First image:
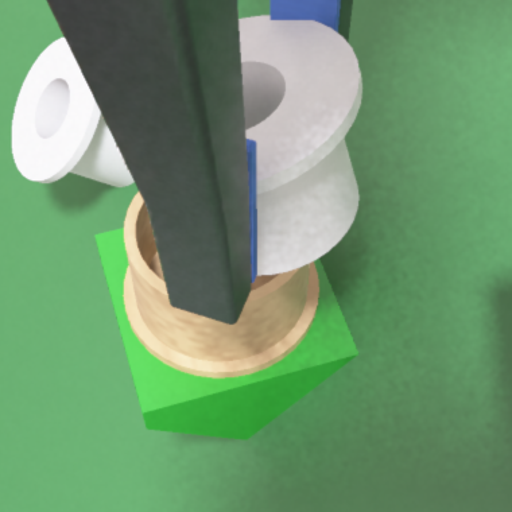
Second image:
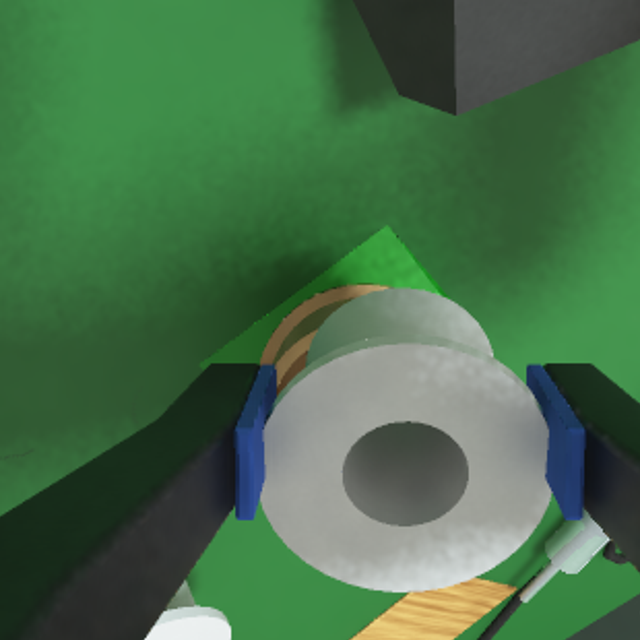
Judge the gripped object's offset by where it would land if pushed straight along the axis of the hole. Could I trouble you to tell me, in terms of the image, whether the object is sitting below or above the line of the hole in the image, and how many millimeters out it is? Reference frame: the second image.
Above, 11 mm

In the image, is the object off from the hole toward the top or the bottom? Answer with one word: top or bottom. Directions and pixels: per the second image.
top

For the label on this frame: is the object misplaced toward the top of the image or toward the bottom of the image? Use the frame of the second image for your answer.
Top

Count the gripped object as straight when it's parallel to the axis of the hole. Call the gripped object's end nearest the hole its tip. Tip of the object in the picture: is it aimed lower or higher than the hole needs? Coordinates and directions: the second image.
higher

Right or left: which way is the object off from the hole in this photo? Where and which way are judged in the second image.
It's off to the right.

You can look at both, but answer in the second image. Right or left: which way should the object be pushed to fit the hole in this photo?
It should be pushed to the left.

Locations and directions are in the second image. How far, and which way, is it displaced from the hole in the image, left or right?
5 mm right
